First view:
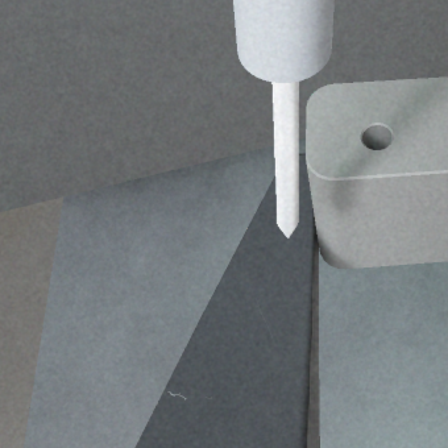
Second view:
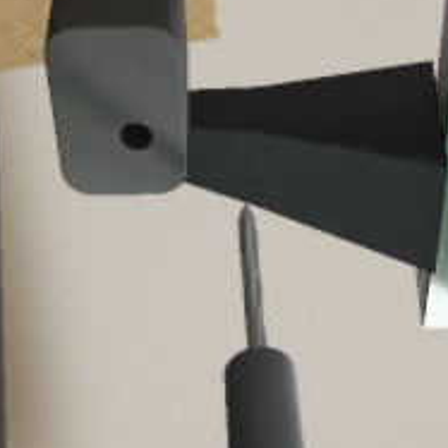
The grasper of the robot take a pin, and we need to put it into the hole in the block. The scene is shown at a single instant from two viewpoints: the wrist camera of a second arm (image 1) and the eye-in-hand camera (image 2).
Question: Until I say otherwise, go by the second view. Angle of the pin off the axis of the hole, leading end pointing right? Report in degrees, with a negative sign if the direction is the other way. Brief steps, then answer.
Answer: Leading end at (245,205)
30 mm back along its center line: (256,339)
If it were straight, that would be at (250,356)
The difference has a component of 5.1 px right
At about 7.84 px/mm, that's 5.1 / 7.84 = 0.7 mm
Its tail end leans asin(0.7 / 30) = 1° that way, so its leading end points left
Answer: -1
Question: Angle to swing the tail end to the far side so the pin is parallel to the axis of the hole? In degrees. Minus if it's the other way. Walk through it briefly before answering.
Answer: Leading end at (245,205)
30 mm back along its center line: (256,339)
If it were straight, that would be at (250,356)
The difference has a component of 16.0 px to the near side
At about 5.42 px/mm, that's 16.0 / 5.42 = 3.0 mm
Its tail end leans asin(3.0 / 30) = 6° that way, so its leading end points to the far side
Answer: +6
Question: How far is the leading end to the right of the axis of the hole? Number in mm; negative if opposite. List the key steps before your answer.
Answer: Leading end at (245,205), hole at (135,137)
Gap along the axis ≈ 0.2 mm
Pushed straight in, it lands at (245,204)
Its miss has a component of 110.8 px right
Scale that way ≈ 7.11 px/mm
Offset = 110.8 / 7.11 = 15.6 mm
Answer: +15.6
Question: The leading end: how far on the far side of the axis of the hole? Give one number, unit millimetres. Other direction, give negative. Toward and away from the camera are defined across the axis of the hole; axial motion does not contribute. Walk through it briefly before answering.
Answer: The second view: leading end at (245,205), hole at (135,137)
The first view: leading end at (288,236), hole at (377,136)
Let g be the gap along the axis, d the offset away from the second view's camera, and s the offset to the right in the second view
s ≈ 15.6 mm
In the second view it looks 8.5 mm out along the axis: 0.6 g + 0.8 d - 0.06 s = 8.5
In the first view it looks -11.9 mm across the axis (right is positive): -1.0 d - 0.02 s = -11.9
Solving: g = 0.3 mm, d = 11.6 mm
Answer: +11.6
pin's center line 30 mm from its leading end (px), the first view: (285,90)
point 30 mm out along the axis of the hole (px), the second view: (125,287)
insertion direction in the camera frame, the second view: [-0.05, -0.71, 0.70]
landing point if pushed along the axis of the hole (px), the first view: (288,237)
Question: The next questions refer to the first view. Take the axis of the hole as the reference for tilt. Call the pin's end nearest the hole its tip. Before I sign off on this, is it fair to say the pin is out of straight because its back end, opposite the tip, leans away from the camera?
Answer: No
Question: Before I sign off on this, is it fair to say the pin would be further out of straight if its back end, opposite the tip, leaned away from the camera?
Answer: No
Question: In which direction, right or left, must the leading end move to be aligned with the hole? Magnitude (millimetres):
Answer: right, 13.5 mm
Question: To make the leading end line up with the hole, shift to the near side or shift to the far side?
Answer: far side
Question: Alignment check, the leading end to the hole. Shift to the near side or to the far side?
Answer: far side
